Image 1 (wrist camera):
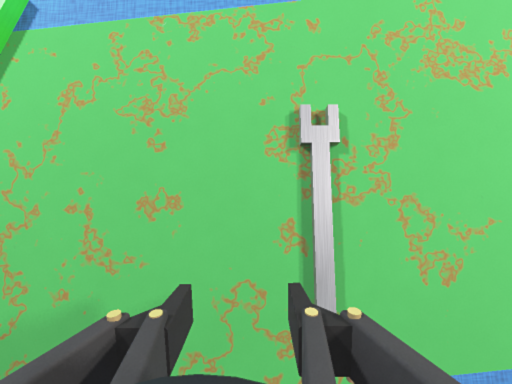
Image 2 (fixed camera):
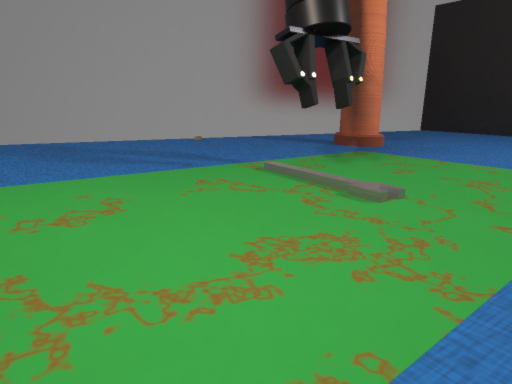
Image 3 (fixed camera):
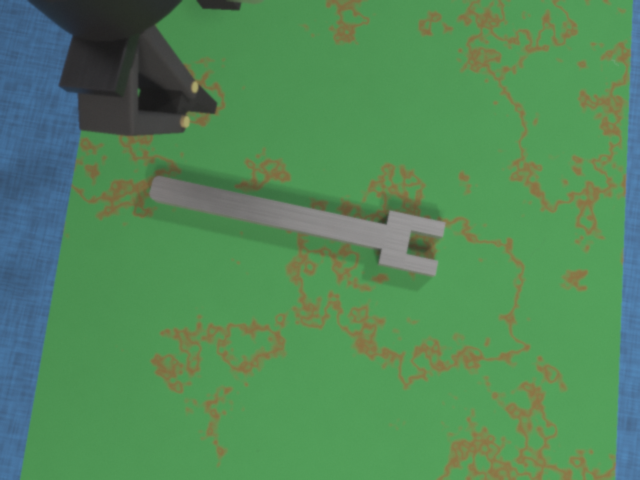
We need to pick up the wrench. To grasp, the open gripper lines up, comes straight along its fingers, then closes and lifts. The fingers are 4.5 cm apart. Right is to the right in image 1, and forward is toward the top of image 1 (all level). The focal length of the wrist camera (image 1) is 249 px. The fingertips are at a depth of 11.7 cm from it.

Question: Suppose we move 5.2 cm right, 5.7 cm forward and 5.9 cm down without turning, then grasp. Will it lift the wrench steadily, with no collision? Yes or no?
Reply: Yes

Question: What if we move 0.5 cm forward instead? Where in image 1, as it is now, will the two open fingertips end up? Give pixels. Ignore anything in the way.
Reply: (192, 292) and (287, 291)

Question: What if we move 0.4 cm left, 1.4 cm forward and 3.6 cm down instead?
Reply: (202, 262) and (275, 261)

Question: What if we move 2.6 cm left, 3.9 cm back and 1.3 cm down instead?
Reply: (145, 377) and (235, 377)

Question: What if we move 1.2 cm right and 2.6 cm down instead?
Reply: (225, 289) and (304, 288)
